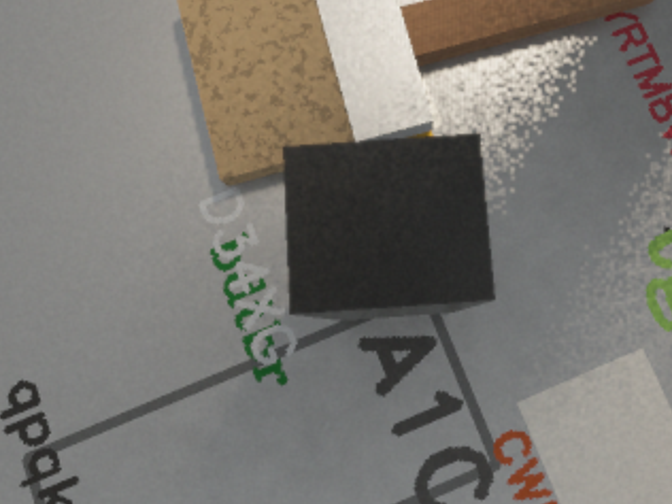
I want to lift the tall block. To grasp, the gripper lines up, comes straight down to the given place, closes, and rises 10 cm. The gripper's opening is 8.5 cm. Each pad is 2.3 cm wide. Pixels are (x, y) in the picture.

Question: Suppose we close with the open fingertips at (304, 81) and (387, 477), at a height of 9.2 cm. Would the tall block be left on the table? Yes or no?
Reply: No
